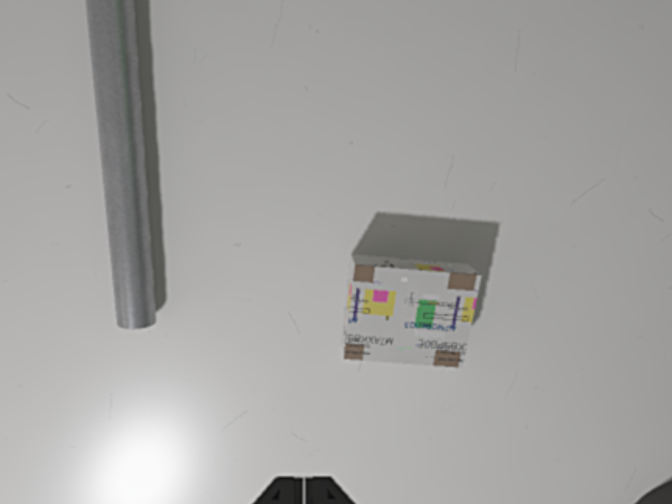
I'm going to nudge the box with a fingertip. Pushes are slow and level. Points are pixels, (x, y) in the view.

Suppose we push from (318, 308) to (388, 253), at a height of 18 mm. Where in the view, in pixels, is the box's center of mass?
(406, 310)

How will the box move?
It slides, and turns clockwise by about 35° (seen from above).
